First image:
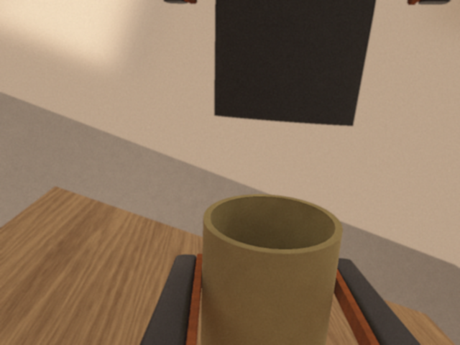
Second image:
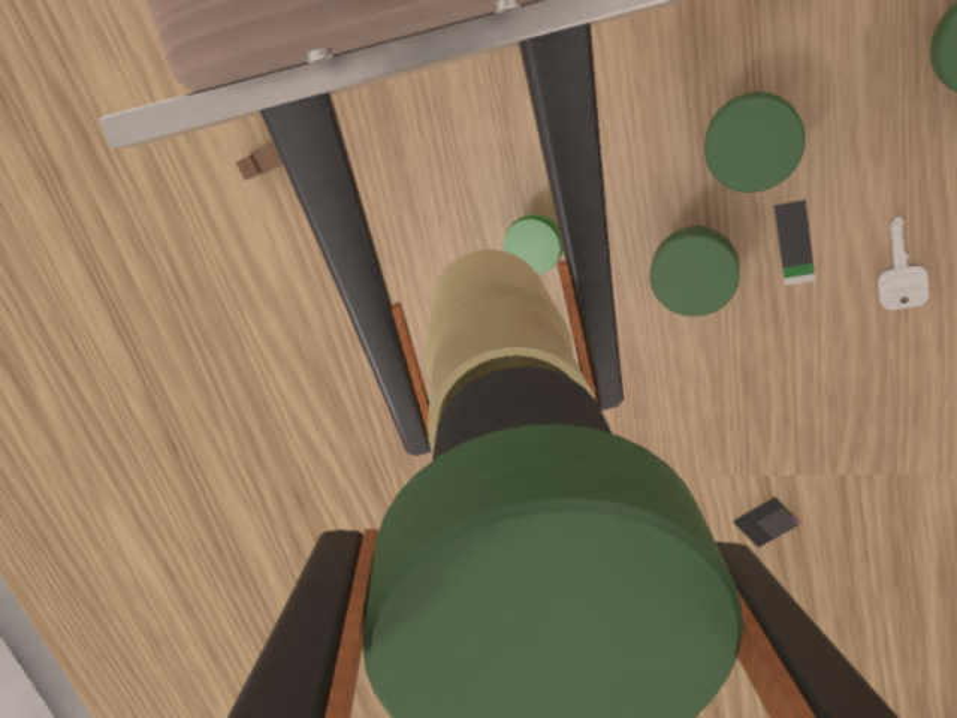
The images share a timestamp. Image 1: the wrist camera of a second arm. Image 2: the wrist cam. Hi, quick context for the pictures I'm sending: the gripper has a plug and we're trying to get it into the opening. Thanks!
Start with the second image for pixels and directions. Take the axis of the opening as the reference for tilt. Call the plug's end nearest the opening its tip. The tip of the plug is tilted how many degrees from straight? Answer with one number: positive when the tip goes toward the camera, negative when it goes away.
+10°
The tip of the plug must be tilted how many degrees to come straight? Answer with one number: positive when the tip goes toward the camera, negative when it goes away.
-10°
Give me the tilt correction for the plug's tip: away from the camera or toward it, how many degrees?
Away from the camera, 10°
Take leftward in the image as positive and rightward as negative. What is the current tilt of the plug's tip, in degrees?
-2°
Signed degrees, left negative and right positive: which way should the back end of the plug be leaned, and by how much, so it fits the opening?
+2°
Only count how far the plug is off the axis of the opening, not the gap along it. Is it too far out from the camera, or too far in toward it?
Too far in toward the camera, 9 mm.
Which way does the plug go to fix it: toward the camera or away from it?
Away from the camera, 9 mm.
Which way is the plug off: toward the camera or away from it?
Toward the camera, 9 mm.
